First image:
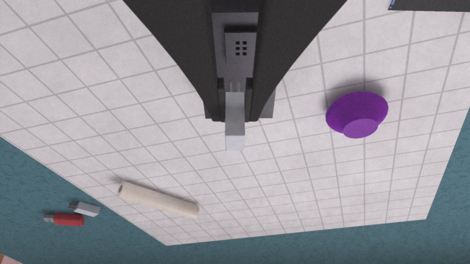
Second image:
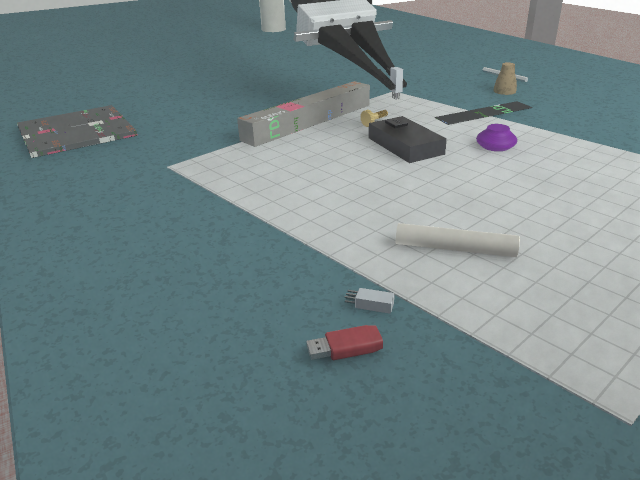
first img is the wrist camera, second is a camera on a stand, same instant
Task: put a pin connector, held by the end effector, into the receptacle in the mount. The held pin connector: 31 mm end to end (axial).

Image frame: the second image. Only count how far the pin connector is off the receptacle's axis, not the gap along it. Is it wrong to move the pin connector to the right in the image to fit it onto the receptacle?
No
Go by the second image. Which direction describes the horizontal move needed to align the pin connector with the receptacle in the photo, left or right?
Right
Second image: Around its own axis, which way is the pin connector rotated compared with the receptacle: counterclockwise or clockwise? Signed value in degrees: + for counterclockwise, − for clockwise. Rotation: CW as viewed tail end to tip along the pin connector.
-1
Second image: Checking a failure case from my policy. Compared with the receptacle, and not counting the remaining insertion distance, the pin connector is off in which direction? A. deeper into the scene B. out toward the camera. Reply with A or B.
B
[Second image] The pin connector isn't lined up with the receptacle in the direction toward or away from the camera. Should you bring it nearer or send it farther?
Farther
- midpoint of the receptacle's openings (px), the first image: (241, 48)
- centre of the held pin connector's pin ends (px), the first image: (234, 88)
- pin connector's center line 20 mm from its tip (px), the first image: (234, 122)
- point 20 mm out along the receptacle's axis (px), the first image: (241, 76)
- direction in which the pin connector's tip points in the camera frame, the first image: [0.00, -0.81, 0.59]
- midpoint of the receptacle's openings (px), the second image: (396, 121)
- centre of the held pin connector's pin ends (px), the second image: (395, 98)
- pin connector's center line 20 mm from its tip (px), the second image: (396, 79)
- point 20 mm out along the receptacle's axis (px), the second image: (397, 102)
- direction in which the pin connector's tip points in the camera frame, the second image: [0.03, 0.85, 0.53]
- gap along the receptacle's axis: 25.7 mm
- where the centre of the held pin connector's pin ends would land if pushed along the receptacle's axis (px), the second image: (394, 122)
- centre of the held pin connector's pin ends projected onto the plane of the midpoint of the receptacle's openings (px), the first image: (234, 51)
